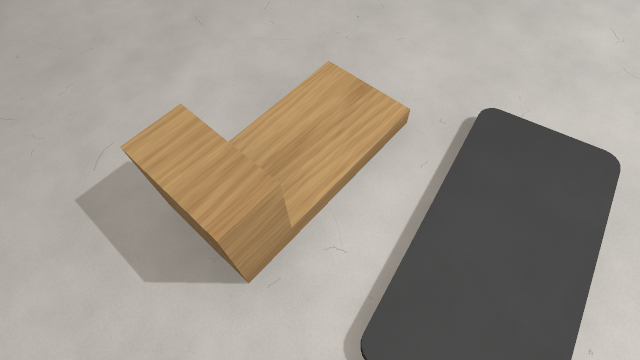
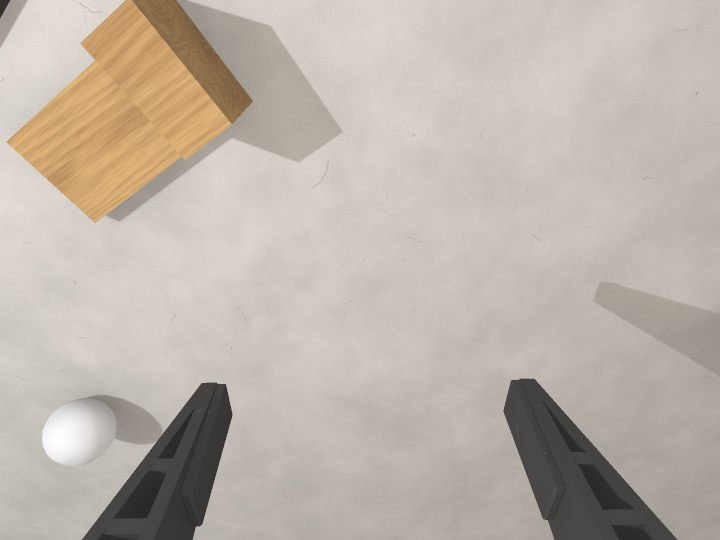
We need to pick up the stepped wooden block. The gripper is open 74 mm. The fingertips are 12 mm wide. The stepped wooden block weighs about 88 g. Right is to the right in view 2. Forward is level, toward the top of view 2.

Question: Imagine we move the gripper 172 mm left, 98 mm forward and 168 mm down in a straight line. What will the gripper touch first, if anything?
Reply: The stepped wooden block
